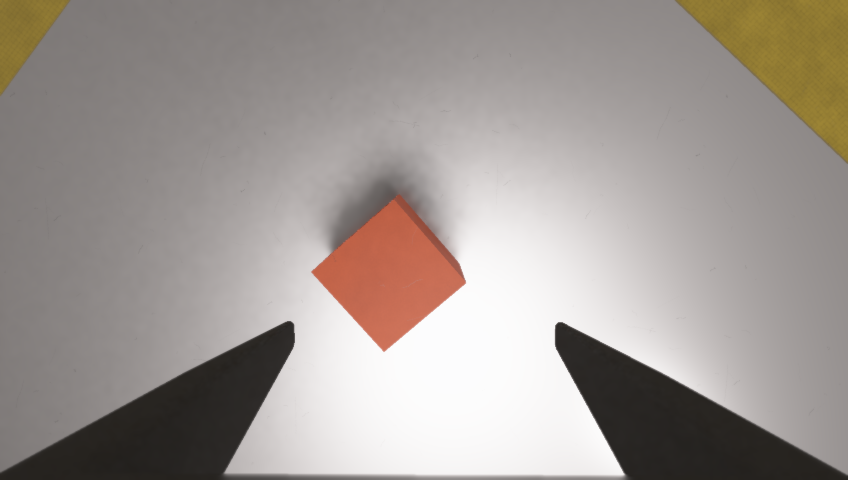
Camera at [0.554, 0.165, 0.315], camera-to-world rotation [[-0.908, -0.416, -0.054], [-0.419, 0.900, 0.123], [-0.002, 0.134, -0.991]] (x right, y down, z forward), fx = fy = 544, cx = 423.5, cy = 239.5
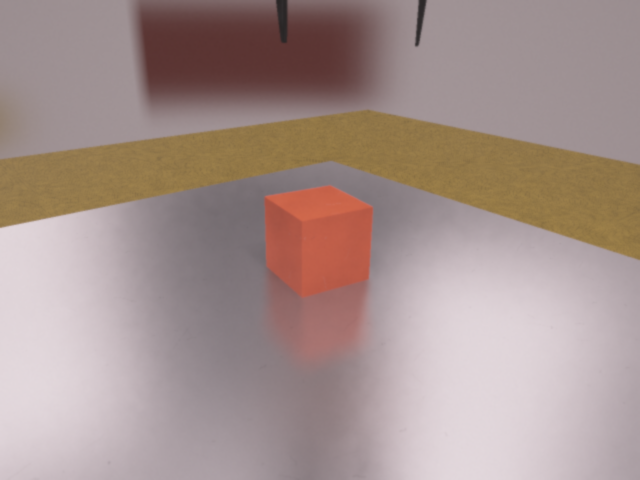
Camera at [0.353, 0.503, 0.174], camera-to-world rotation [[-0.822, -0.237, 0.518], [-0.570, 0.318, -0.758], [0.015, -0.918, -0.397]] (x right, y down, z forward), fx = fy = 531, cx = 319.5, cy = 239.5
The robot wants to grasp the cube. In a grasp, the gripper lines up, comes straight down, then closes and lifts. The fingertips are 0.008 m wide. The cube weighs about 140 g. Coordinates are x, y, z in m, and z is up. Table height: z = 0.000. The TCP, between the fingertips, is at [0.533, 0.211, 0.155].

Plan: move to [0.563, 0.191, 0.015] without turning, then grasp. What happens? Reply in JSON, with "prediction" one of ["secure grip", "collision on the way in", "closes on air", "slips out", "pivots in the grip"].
{"prediction": "slips out"}
